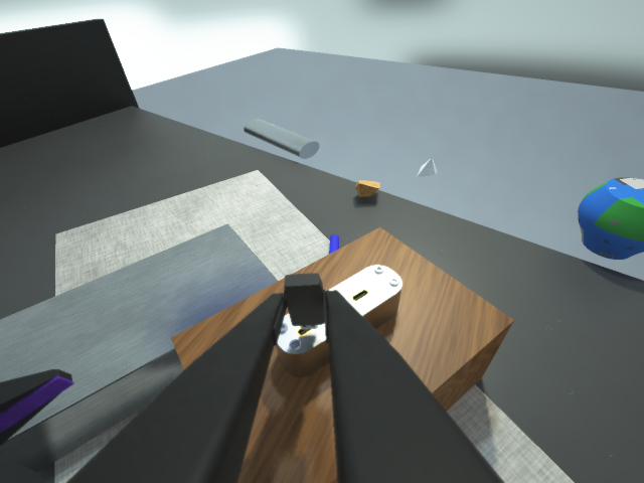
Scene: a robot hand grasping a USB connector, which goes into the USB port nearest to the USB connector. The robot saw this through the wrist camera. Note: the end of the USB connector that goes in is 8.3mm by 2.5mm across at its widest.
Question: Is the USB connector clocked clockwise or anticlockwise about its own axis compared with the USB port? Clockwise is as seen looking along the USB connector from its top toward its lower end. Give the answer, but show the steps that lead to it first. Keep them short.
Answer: Across its lower end, its midline runs from (300, 327) to (318, 326)
Matched to the USB port, that would run from (301, 332) to (316, 321)
So it's rolled about 34° clockwise
So: Clockwise
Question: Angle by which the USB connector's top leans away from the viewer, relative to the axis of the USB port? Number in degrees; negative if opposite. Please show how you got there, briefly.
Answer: If it were straight, the USB connector would be seen about 35° from end-on
It's seen about 24° from end-on
Its top leans 35 - 24 = 11° toward the viewer, so its lower end points away from the viewer
So: -11
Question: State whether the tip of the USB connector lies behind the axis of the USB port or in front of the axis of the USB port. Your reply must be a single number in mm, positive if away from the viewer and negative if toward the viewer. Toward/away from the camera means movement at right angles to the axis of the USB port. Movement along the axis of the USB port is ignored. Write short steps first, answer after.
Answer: Lower end at (309, 326), USB port at (307, 328)
Gap along the axis ≈ 3.5 mm
Pushed straight in, it lands at (309, 331)
Its miss has a component of 3.3 px toward the viewer
Scale that way ≈ 1.89 px/mm
Offset = 3.3 / 1.89 = 1.7 mm
So: -1.7
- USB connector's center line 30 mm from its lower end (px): (304, 292)
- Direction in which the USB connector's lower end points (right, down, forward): [0.04, 0.61, 0.79]
